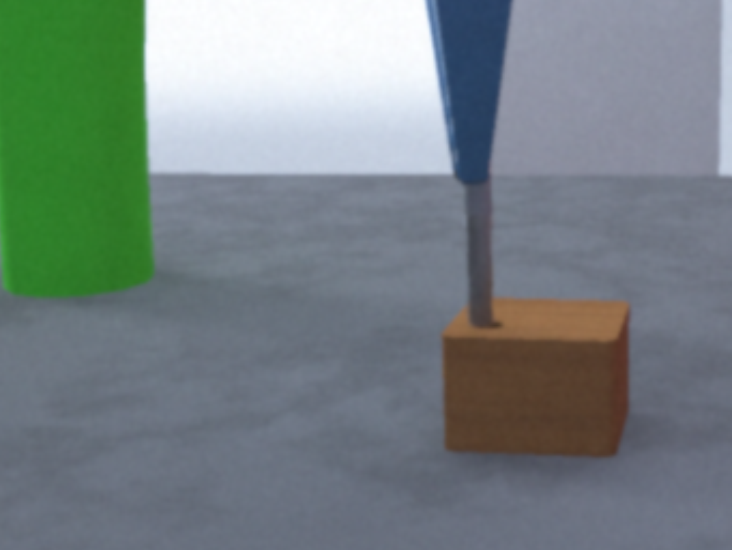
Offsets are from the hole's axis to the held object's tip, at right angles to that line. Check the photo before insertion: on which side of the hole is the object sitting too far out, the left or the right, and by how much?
The left, 3 mm
